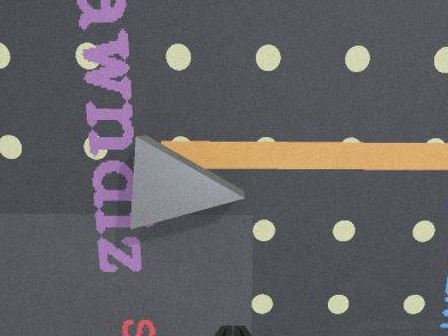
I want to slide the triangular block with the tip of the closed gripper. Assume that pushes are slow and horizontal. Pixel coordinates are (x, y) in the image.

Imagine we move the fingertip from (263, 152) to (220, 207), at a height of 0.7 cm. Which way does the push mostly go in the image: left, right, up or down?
down

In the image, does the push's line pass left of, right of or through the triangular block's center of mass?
Right of it

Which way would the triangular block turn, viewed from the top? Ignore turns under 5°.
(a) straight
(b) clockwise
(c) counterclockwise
b
